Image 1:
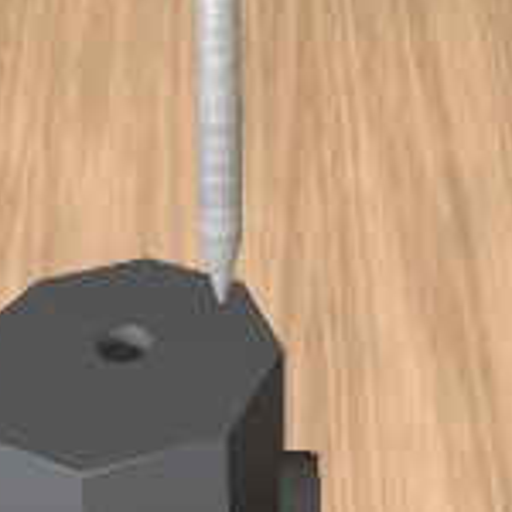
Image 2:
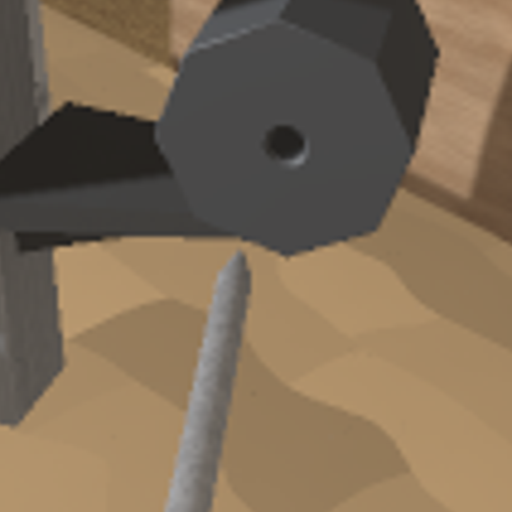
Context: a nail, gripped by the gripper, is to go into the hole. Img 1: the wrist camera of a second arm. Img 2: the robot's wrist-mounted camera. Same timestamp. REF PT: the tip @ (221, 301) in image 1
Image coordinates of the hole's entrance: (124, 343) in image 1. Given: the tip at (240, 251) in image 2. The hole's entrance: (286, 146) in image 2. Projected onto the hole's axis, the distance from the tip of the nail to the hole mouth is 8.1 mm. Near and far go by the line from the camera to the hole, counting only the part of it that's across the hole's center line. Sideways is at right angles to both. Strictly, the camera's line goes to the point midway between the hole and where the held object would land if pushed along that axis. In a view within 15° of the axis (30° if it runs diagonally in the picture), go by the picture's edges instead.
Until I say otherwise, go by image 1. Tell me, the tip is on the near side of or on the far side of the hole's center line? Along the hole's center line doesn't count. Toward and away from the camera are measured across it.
Near side

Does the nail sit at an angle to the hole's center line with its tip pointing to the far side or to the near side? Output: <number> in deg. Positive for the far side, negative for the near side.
-7

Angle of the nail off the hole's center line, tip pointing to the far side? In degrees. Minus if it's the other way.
-7
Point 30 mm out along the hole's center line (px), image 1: (109, 70)
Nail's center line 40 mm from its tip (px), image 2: (194, 479)
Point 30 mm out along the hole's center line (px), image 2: (229, 279)
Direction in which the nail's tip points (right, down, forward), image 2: [0.03, -0.35, 0.94]
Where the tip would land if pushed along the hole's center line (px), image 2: (255, 217)
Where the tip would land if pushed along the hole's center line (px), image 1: (223, 374)
